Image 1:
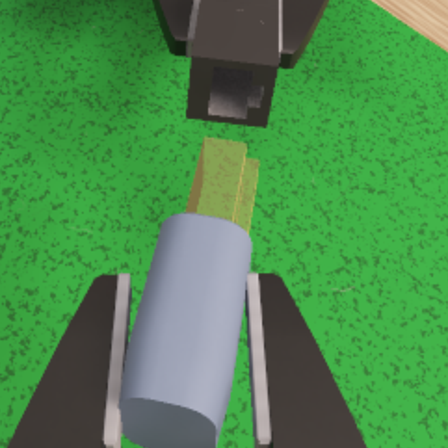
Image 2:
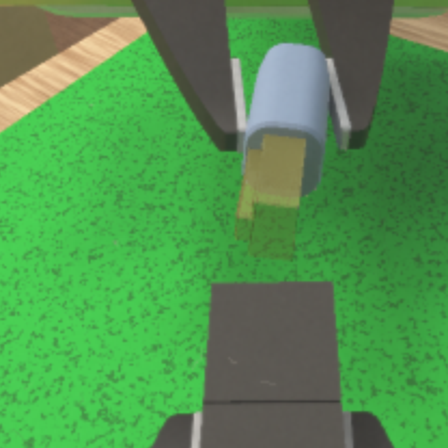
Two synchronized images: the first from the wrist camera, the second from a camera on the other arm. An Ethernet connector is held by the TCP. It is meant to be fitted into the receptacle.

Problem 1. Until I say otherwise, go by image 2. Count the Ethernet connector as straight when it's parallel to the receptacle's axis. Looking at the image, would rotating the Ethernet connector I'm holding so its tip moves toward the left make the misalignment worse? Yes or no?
Yes

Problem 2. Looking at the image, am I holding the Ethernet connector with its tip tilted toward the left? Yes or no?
Yes

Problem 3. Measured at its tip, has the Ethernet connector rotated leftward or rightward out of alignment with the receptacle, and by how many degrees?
Leftward, 6°
